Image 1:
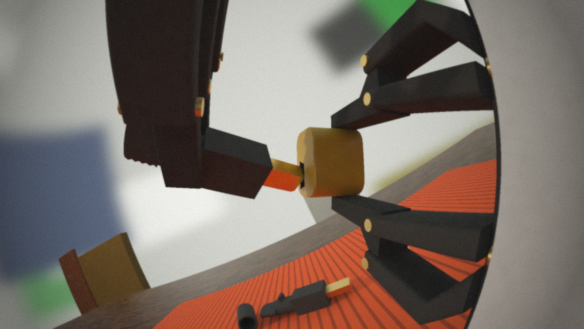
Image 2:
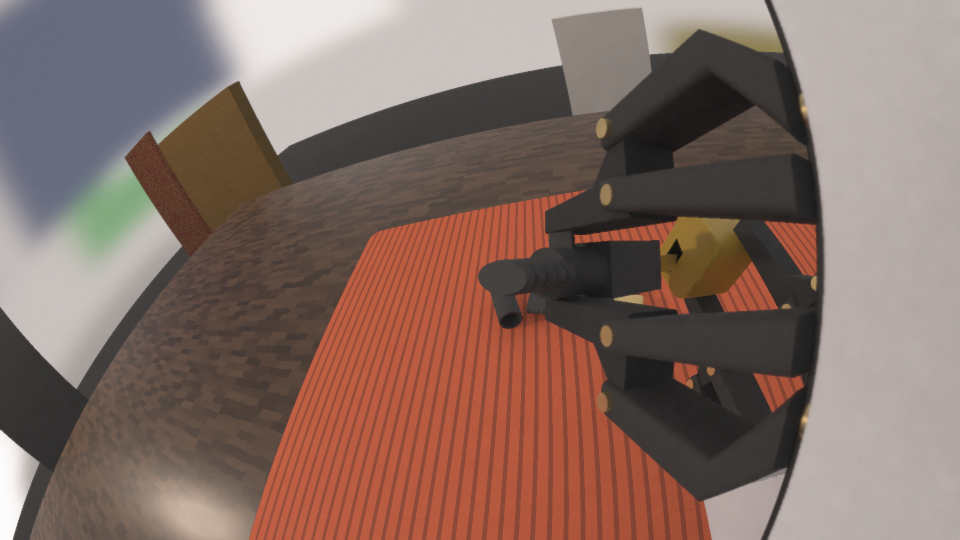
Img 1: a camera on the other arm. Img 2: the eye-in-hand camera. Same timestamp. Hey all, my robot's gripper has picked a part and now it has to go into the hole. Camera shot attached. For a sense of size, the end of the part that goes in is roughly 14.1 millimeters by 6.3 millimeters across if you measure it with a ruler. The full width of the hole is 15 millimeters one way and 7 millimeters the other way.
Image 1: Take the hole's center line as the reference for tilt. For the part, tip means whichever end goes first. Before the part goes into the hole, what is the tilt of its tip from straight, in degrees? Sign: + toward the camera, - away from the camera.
-14.3°

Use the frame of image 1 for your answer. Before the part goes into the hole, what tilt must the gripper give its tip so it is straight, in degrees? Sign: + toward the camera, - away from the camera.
+14.3°

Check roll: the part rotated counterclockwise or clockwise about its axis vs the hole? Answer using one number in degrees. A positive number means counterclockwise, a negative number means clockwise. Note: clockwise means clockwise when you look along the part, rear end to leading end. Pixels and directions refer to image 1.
-42.7

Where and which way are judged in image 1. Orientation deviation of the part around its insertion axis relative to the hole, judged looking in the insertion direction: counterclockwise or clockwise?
clockwise

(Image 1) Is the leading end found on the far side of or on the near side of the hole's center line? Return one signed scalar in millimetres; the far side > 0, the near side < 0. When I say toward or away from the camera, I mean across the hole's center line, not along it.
-0.1

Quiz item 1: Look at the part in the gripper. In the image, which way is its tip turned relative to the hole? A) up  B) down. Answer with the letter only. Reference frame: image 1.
B

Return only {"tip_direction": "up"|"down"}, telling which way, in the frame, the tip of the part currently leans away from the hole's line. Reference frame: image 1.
{"tip_direction": "down"}

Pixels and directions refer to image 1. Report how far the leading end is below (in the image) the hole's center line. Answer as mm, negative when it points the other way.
+3.0
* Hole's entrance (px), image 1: [302, 175]
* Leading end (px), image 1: [297, 181]
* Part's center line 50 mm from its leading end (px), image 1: [200, 156]
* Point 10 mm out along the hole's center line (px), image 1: [283, 175]
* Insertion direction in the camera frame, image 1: [0.96, -0.01, 0.28]
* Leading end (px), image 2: [665, 262]
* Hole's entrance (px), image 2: [672, 257]
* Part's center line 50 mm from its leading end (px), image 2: [587, 269]
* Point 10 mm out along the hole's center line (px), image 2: [654, 257]
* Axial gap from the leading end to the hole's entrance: 2.4 mm
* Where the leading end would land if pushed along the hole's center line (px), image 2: [669, 262]
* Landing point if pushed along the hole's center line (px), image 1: [302, 181]
